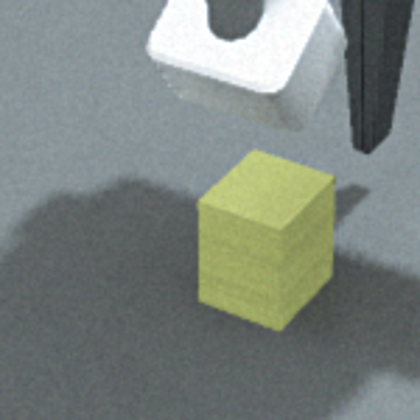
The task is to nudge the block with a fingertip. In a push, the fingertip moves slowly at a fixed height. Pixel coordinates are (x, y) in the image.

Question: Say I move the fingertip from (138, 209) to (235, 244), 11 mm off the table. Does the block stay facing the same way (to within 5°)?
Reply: Yes
